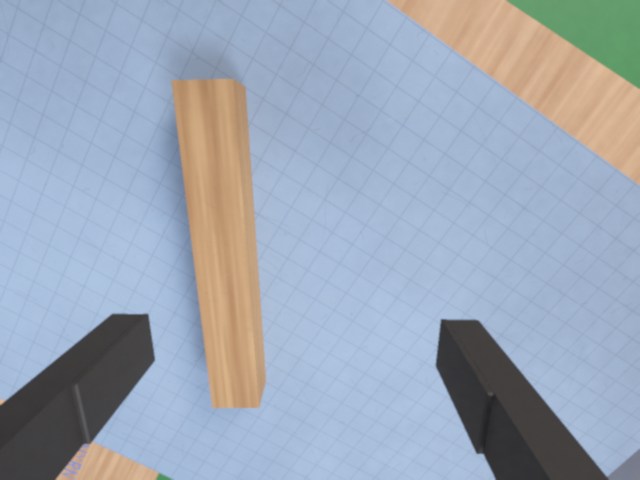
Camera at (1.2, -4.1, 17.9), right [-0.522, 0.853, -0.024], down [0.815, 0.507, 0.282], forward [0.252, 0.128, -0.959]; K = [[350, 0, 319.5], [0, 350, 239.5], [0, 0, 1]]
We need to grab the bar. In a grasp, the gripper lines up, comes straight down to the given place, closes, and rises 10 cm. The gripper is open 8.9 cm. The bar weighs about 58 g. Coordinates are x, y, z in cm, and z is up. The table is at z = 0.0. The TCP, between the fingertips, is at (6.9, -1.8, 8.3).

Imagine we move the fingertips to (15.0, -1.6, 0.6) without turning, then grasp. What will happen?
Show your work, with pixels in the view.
Open fingertips: (163, 369) and (315, 372)
Their height above the table: 0.6 cm
Way in: clear.
The fingers overlap it by 1.6 cm from their tips.
Width at the pads: 2.5 cm
Once gripped, the pads press on it head-on.
Weight: about 58 g
Center of mass: (227, 258), 7.2 cm horizontally from the middle of where it's gripped
The pads can hold that.
Answer: It's held firmly, and lifts cleanly.
